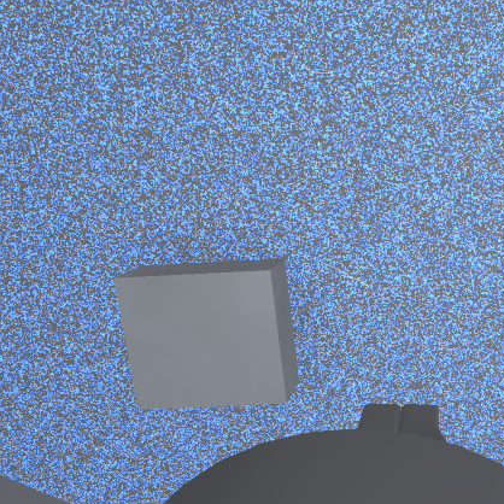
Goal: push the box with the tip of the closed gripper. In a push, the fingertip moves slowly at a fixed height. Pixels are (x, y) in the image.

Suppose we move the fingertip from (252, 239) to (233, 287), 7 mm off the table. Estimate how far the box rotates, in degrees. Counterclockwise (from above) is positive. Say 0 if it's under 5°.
0
